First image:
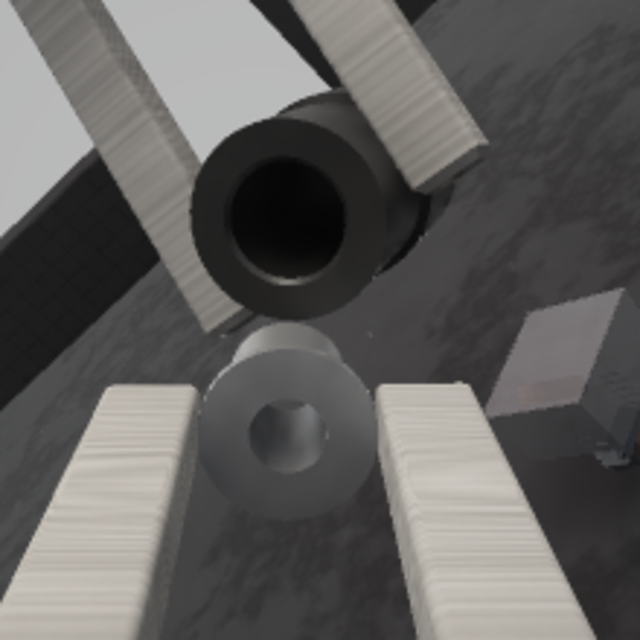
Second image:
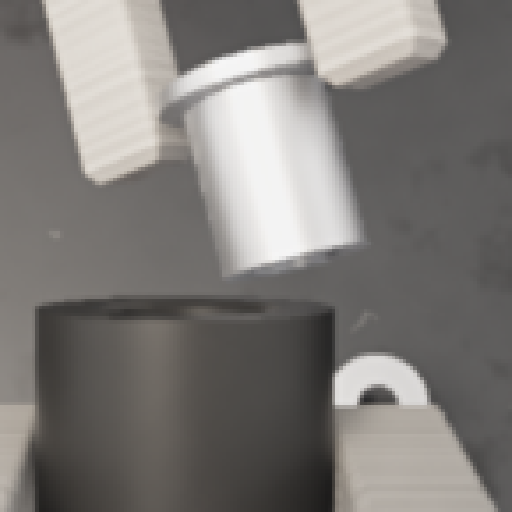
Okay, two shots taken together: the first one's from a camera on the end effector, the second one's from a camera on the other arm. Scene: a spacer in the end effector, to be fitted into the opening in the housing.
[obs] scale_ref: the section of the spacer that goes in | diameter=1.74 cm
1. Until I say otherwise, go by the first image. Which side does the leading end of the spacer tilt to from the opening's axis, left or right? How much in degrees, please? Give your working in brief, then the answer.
Leading end at x=287, y=378
20 mm back along its center line: x=287, y=428
If it were straight, that would be at x=243, y=427
The difference has a component of 42.6 px right
At about 7.3 px/mm, that's 42.6 / 7.3 = 5.8 mm
Its tail end leans asin(5.8 / 20) = 17° that way, so its leading end points left
=> 17° left
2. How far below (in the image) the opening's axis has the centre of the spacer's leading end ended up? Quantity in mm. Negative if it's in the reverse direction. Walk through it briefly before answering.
Leading end at x=287, y=378, opening at x=285, y=221
Gap along the axis ≈ 3.6 mm
Pushed straight in, it lands at x=294, y=370
Its miss has a component of 148.3 px toward the bottom of the picture
Scale that way ≈ 6.43 px/mm
Offset = 148.3 / 6.43 = 23.1 mm
=> 23.1
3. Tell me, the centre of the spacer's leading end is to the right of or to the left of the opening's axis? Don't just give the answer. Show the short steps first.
Leading end at x=287, y=378, opening at x=285, y=221
Gap along the axis ≈ 3.6 mm
Pushed straight in, it lands at x=294, y=370
Its miss has a component of 10.0 px right
Scale that way ≈ 6.41 px/mm
Offset = 10.0 / 6.41 = 1.6 mm
=> right
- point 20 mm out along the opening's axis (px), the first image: x=240, y=250
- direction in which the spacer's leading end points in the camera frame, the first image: [0.02, -0.22, 0.97]
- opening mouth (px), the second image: x=185, y=307
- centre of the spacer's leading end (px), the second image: x=296, y=262
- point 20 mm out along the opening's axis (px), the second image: x=185, y=109
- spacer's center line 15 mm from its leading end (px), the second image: x=264, y=140
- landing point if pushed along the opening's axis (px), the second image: x=295, y=293
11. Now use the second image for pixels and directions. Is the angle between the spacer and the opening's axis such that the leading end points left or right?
right
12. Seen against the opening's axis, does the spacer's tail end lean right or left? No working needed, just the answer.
left
